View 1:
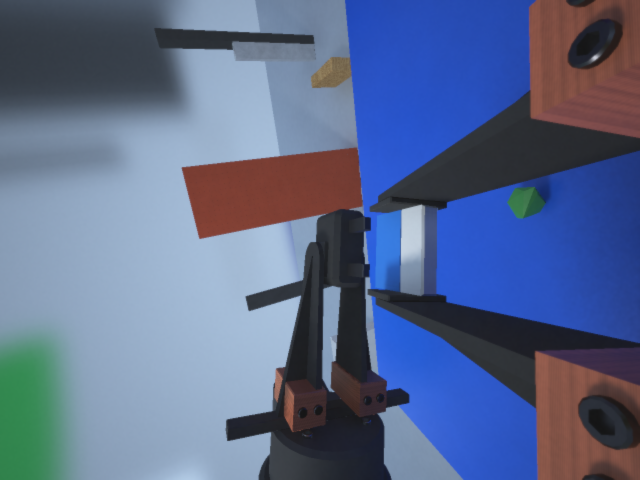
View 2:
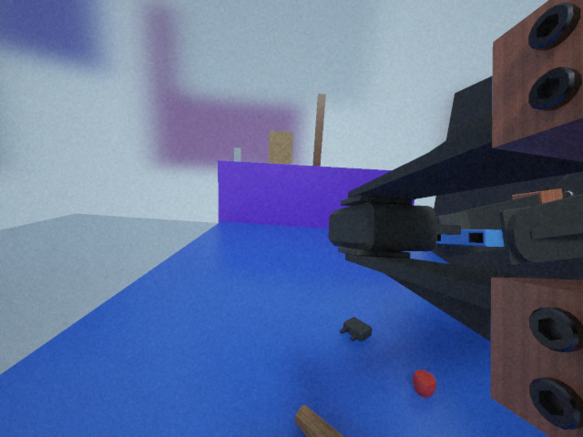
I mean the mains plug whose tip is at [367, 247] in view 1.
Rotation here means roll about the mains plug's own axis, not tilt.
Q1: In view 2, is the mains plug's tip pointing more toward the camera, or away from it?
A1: away
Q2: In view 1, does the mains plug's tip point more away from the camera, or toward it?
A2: toward
